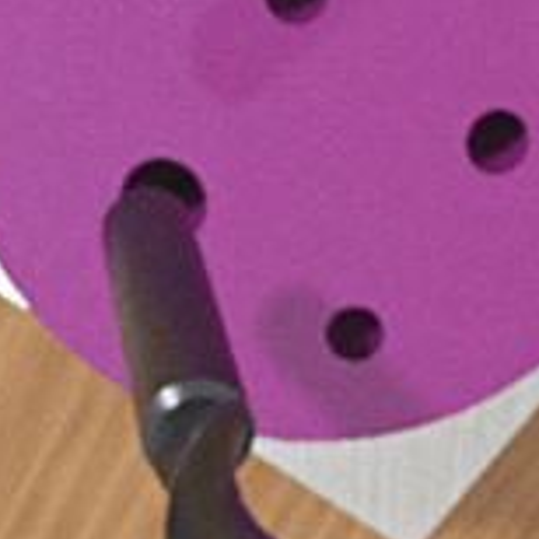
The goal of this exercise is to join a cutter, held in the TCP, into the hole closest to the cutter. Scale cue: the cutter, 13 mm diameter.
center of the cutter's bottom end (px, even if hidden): (146, 231)
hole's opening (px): (163, 203)
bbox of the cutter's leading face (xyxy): [109, 193, 183, 267]
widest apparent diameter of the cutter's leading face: 75 px
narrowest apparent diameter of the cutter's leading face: 74 px
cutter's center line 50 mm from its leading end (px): (187, 393)
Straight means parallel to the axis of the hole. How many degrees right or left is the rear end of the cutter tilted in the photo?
11.4° right.
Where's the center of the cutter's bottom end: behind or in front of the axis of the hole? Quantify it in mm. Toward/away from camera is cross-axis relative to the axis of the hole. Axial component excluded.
in front, 7.4 mm
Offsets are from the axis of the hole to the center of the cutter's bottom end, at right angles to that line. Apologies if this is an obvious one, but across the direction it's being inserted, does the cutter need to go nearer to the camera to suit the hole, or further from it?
further
